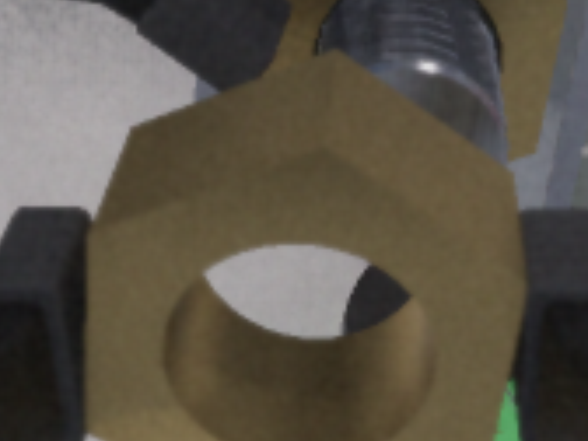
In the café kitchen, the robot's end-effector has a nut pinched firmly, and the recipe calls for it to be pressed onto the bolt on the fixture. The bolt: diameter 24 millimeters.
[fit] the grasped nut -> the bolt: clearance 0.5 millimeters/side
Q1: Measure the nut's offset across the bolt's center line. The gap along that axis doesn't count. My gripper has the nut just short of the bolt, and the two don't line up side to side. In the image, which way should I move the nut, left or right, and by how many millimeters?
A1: Right, 9.6 mm

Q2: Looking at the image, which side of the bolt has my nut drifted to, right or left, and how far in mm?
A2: Left, 9.6 mm

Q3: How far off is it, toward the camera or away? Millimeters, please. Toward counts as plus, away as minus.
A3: -2.3 mm
